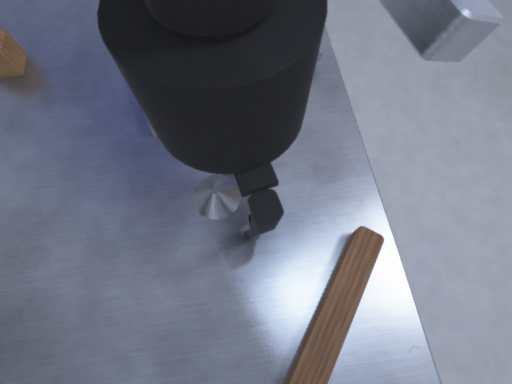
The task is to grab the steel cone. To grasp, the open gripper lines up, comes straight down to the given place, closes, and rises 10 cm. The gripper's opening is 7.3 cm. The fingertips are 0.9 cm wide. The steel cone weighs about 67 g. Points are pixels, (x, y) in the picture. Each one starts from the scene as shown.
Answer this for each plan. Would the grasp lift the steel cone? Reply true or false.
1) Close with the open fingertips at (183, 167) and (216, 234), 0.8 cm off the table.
false
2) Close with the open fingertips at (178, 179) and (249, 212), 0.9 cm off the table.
false
